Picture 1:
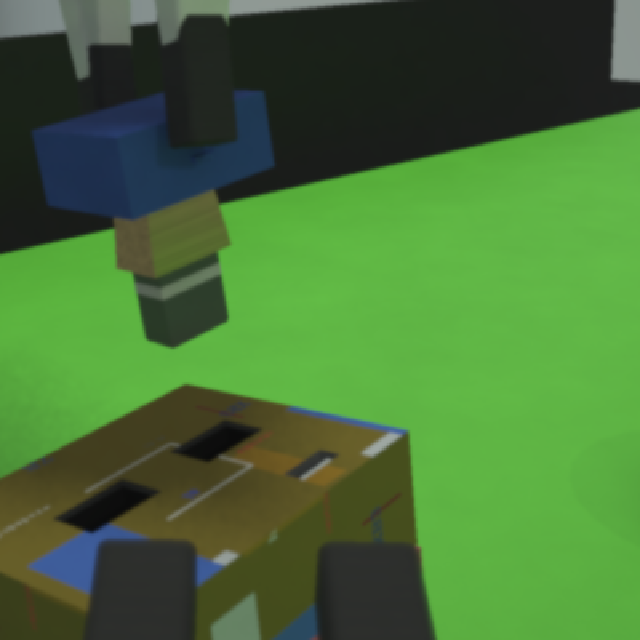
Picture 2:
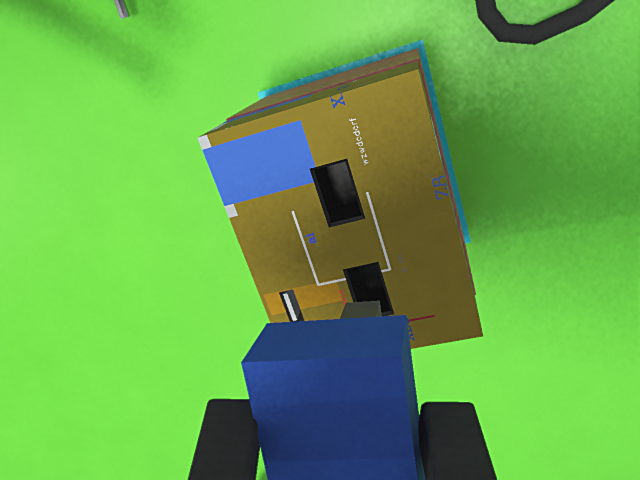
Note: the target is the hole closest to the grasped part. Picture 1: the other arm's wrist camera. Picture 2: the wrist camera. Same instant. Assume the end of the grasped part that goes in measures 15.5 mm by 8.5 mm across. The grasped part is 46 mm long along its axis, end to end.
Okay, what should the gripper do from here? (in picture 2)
Tilt the grasped part's tail end 3° to the right and 4° further from the camera, pivoting on its leading end. Twist it 8° anticlockwise, as seen from its tail end. Shift the grasped part 1 mm to the left and 3 mm further from the camera. Then guide it straight in.
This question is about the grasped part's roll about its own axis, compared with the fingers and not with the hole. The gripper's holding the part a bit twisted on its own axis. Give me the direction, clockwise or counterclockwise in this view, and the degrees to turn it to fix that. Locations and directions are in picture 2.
Clockwise, 10°
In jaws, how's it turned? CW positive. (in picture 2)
-10°
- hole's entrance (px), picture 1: [217, 440]
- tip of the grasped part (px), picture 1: [187, 331]
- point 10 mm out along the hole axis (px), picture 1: [211, 395]
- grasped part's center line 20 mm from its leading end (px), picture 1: [171, 238]
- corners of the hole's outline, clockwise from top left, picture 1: [175, 451], [225, 422], [257, 429], [208, 460]
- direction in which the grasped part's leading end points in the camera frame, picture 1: [0.16, 0.94, 0.30]
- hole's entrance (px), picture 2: [368, 292]
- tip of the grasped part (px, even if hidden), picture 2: [367, 328]
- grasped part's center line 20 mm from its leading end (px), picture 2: [355, 370]
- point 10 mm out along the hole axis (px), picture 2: [366, 309]
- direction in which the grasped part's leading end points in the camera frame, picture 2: [0.20, -0.31, 0.93]
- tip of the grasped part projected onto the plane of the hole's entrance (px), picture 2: [374, 284]
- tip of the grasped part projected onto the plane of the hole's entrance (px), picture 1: [202, 442]
